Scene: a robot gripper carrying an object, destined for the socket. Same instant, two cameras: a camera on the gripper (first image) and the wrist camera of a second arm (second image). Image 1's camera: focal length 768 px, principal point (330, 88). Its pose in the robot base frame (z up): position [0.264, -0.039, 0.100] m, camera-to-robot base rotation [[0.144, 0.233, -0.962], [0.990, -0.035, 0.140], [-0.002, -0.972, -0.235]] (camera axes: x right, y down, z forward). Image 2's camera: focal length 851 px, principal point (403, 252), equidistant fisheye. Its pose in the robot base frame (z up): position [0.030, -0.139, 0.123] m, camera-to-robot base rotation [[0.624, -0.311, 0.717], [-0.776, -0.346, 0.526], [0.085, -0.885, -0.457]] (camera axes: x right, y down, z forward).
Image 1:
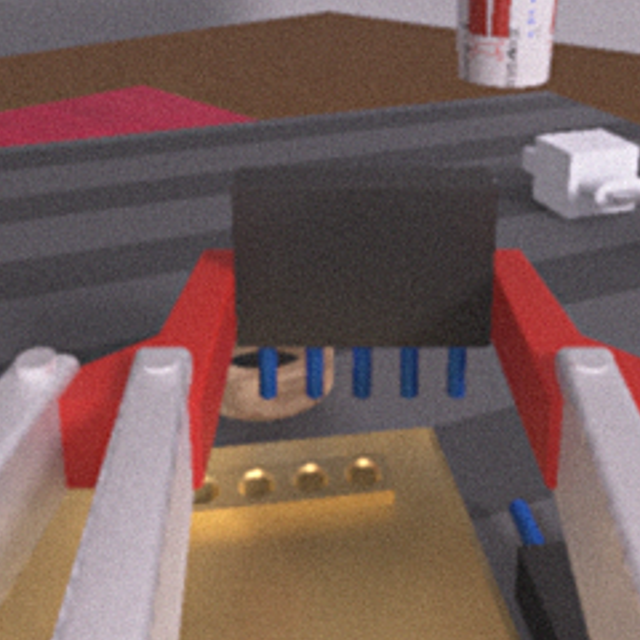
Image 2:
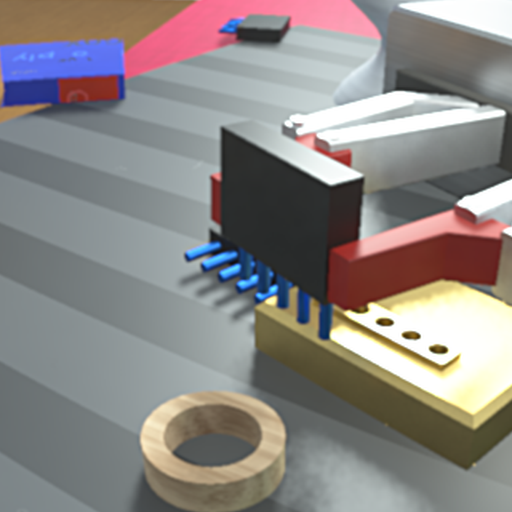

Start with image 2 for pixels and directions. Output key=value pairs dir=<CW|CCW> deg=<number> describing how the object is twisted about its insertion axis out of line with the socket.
dir=CW deg=8
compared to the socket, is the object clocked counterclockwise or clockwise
clockwise
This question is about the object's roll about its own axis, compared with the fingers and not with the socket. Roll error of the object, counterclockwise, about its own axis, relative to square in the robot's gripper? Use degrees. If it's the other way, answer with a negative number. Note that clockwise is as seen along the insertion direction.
0
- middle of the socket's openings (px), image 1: (257, 484)
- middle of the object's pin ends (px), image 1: (361, 393)
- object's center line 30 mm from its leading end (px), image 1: (363, 231)
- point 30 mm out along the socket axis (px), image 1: (251, 301)
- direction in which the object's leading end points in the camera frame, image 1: [0.00, 0.97, 0.24]
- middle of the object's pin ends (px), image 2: (282, 306)
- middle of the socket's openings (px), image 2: (384, 322)
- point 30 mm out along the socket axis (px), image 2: (395, 207)
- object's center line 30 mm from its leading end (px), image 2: (286, 189)
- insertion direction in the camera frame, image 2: [-0.08, 0.89, 0.46]
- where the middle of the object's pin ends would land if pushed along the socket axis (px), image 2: (282, 315)
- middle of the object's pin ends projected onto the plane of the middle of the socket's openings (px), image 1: (361, 406)
